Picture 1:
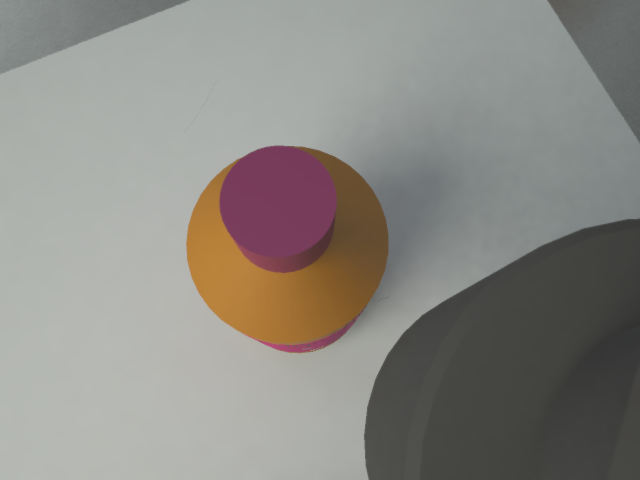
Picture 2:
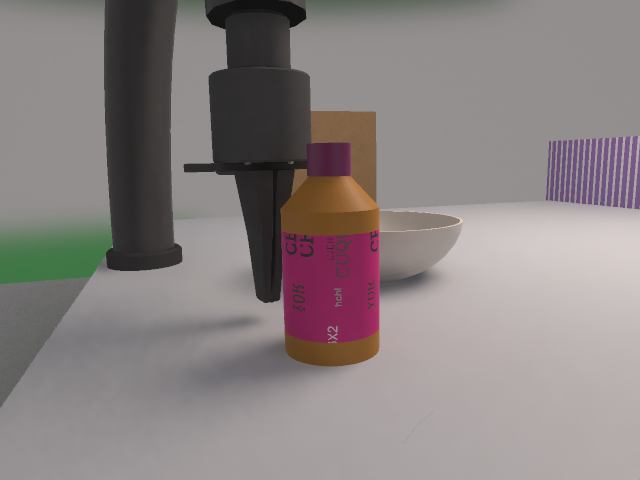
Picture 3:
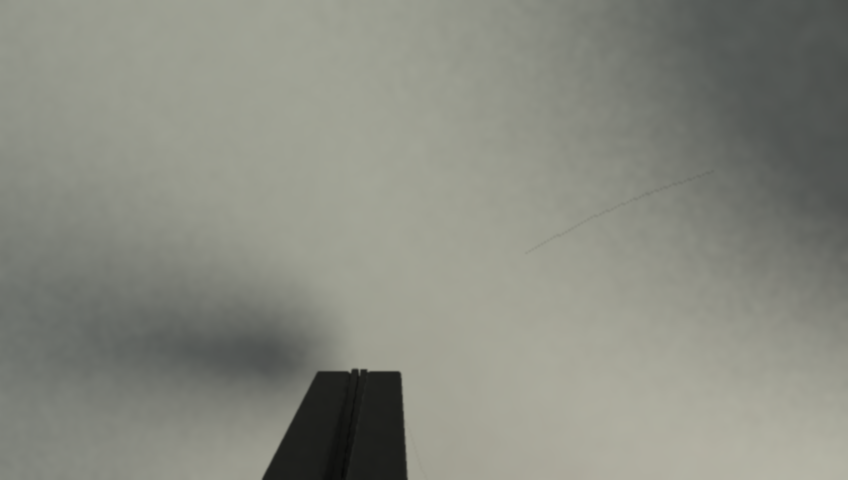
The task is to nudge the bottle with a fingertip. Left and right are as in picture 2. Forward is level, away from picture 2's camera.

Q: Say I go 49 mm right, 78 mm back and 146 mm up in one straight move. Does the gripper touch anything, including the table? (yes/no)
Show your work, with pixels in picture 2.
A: Path of the gripper's tip: (268, 300) to (328, 95)
Height above the table: 15 mm to 161 mm
After 69 mm, a finger hits the bottle at (303, 204).
Answer: yes
